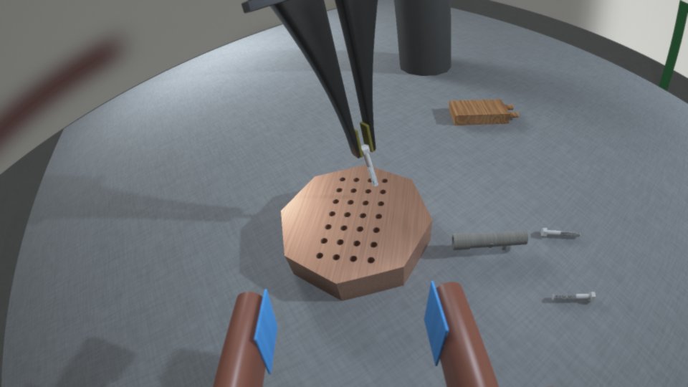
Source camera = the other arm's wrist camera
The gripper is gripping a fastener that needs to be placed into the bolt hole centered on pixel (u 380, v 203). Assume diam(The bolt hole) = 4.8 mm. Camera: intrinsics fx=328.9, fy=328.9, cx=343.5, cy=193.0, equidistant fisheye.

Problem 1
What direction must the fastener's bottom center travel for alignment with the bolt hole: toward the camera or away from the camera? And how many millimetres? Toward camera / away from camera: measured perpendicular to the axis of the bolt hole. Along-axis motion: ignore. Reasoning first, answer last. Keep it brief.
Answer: Bottom at (375, 184), bolt hole at (380, 203)
Gap along the axis ≈ 11.7 mm
Pushed straight in, it lands at (376, 196)
Its miss has a component of 7.7 px away from the camera
Scale that way ≈ 0.99 px/mm
Offset = 7.7 / 0.99 = 7.8 mm
So: toward, 7.8 mm
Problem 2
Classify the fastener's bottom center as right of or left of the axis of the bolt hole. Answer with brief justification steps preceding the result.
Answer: Bottom at (375, 184), bolt hole at (380, 203)
Gap along the axis ≈ 11.7 mm
Pushed straight in, it lands at (376, 196)
Its miss has a component of 3.3 px left
Scale that way ≈ 1.39 px/mm
Offset = 3.3 / 1.39 = 2.4 mm
So: left
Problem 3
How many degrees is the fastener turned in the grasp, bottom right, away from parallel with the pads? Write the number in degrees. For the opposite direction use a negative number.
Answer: 6
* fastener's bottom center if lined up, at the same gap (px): (379, 192)
